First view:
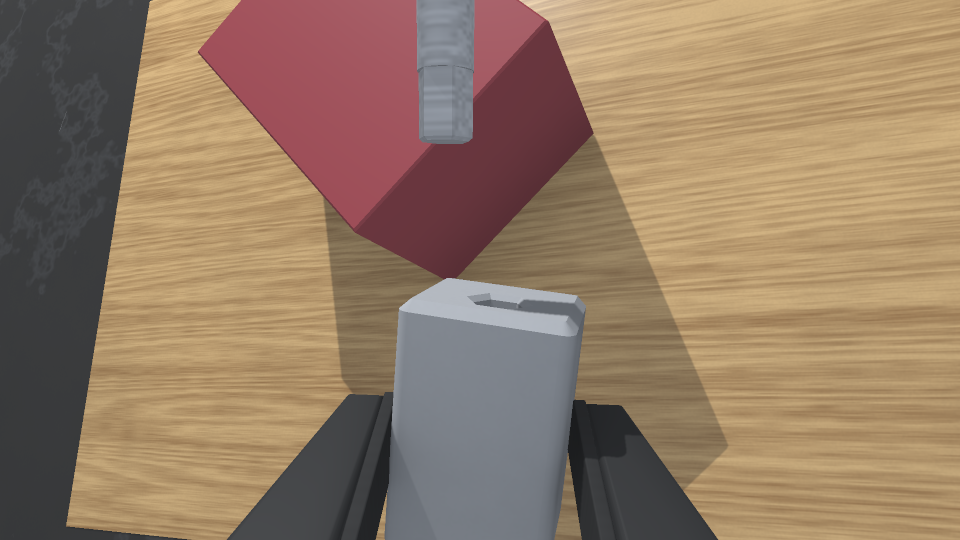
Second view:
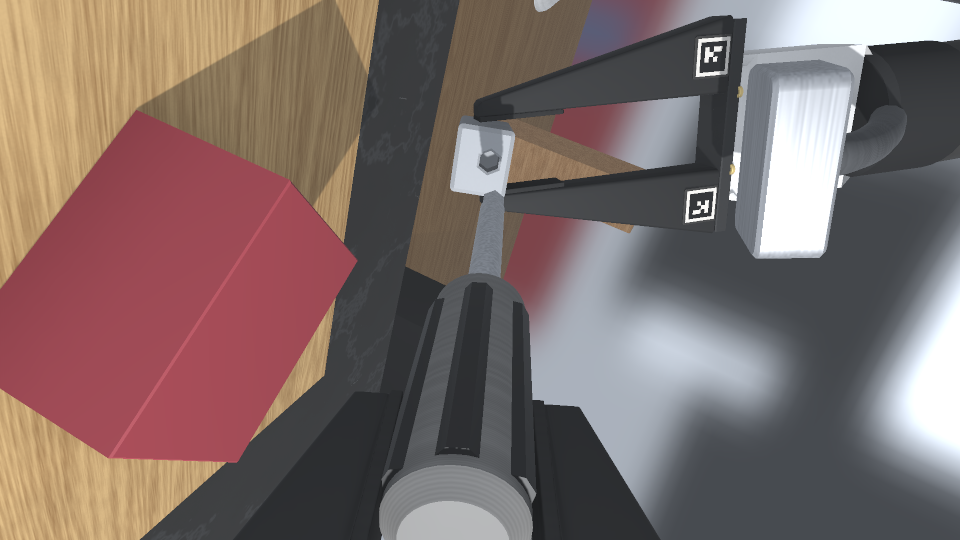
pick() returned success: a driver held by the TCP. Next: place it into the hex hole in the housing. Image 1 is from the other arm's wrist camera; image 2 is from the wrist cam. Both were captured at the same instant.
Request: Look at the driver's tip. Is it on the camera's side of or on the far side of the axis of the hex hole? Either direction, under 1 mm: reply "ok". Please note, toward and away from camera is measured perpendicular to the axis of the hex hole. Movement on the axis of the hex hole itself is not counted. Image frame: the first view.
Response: ok
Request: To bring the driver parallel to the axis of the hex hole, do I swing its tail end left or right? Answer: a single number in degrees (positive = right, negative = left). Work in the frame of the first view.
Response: 5
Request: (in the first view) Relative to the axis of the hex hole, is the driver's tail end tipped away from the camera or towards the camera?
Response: away
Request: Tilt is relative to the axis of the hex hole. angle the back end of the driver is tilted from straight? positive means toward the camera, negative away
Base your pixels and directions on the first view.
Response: -4°
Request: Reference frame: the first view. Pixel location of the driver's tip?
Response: (445, 141)
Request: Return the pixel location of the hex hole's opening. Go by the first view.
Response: (499, 300)
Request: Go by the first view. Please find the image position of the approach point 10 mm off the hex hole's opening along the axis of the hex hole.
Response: (505, 237)
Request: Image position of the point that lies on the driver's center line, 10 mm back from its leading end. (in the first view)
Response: (445, 71)
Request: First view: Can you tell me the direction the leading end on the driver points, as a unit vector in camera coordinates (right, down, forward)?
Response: [-0.01, 0.99, 0.12]
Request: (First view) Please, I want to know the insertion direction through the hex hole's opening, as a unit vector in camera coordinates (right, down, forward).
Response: [-0.09, 0.98, 0.19]
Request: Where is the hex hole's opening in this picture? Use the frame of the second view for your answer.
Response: (489, 162)
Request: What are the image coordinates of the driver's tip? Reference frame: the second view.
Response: (493, 200)
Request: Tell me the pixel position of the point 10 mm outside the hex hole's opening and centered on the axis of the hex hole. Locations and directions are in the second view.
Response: (489, 166)
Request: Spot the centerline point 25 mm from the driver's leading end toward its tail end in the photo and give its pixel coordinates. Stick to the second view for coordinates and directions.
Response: (490, 224)
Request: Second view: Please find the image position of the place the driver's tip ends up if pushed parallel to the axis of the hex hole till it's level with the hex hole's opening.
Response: (491, 188)
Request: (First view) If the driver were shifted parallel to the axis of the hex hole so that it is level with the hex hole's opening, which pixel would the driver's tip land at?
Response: (433, 295)
